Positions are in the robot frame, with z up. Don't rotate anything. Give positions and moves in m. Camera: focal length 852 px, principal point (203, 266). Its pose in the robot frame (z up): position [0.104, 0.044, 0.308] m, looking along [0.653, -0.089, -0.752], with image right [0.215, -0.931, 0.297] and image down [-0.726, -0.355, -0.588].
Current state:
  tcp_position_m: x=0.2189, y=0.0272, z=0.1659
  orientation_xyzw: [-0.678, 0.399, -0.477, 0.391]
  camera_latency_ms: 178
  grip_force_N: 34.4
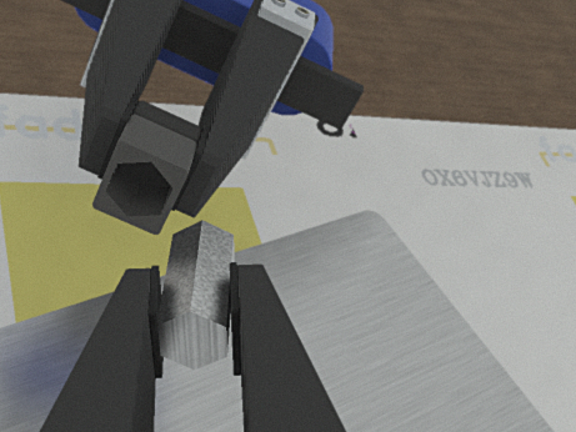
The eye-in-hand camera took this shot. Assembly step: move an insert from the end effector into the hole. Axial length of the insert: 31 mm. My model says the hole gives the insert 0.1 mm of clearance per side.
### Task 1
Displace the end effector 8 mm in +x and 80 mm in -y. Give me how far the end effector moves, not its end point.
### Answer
x=0.0080, y=-0.0800, z=0.0000

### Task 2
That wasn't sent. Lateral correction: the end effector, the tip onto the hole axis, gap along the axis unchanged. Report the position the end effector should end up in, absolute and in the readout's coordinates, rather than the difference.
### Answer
x=0.2197, y=0.0458, z=0.1690
